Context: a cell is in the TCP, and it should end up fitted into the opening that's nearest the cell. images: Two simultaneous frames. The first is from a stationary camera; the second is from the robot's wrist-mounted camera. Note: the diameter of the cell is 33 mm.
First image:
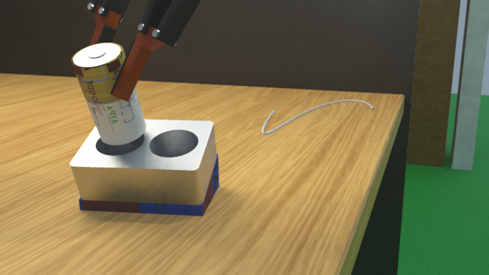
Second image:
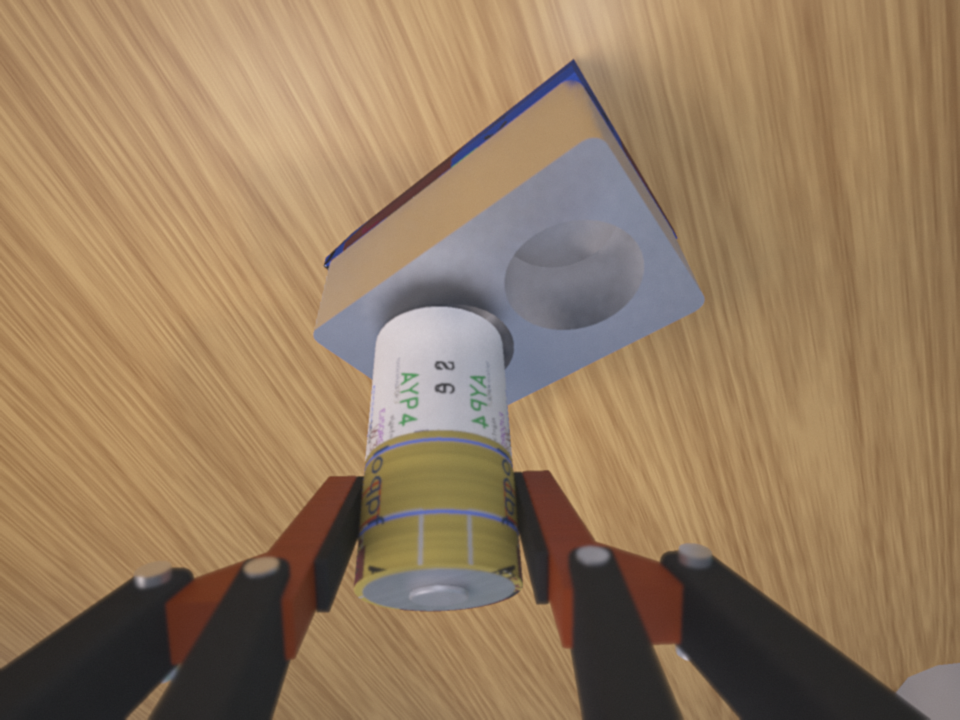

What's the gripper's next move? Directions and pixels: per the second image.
Tilt the cell's rear end 6° toward the viewer, pivoting on its tip. Shift the cell 3.4 mm to the right and 5.7 mm away from the viewer. Then guide it straight in.
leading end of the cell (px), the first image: (123, 130)
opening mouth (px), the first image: (120, 141)
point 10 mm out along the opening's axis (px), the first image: (117, 129)
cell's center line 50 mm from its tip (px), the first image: (102, 69)
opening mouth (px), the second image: (452, 350)
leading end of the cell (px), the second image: (439, 348)
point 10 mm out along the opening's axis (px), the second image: (452, 378)
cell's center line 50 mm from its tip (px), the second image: (439, 536)
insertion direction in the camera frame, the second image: [-0.04, -0.73, 0.68]
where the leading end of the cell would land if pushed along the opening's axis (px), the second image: (439, 336)
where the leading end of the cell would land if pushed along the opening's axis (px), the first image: (124, 136)
